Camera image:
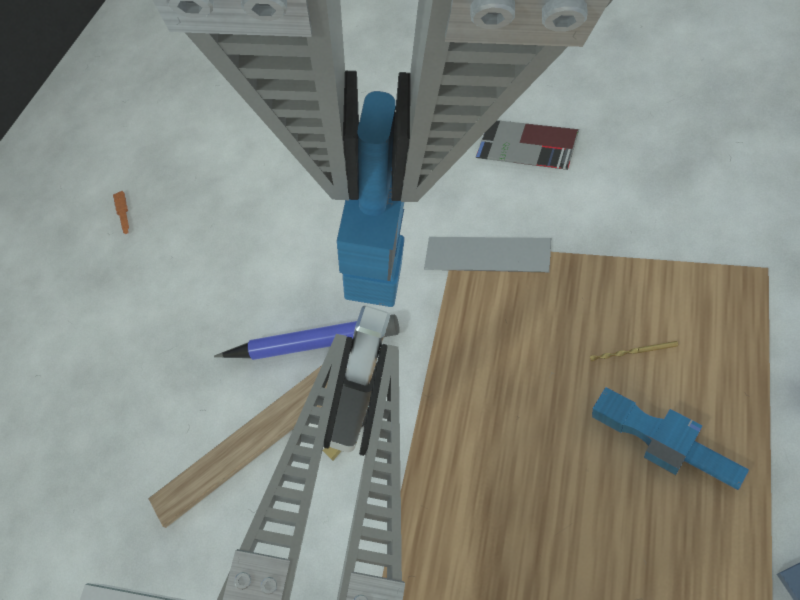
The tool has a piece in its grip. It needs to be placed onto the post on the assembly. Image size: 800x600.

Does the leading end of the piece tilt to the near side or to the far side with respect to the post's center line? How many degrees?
Far side, 7°
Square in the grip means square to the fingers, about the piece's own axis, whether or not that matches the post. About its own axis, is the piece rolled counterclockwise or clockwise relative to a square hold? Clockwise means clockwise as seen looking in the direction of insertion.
Clockwise
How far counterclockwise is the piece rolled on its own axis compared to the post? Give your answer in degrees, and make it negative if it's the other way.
7
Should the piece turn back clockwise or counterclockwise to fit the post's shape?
clockwise
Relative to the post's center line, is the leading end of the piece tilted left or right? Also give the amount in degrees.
Right, 4°
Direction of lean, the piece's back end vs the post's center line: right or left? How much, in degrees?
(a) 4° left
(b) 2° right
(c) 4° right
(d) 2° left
a
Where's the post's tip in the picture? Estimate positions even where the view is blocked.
(373, 319)
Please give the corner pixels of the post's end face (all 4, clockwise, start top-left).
(365, 306), (387, 313), (381, 333), (358, 326)
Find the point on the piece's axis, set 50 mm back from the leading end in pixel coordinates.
(374, 201)
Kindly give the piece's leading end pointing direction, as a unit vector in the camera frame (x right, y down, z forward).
[-0.04, 0.36, 0.93]
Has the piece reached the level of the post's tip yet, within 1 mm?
No
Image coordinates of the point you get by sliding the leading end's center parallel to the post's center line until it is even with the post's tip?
(365, 316)
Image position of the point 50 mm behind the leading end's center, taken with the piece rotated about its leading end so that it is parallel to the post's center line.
(395, 185)
